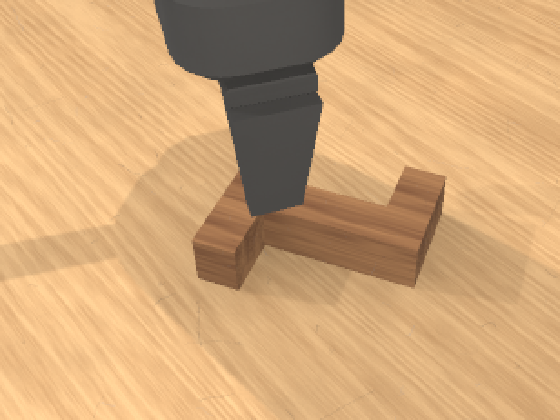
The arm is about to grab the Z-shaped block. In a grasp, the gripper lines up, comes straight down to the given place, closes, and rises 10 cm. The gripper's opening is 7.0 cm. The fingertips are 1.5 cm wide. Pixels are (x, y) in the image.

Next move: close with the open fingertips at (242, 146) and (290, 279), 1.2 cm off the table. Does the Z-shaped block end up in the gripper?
Yes.
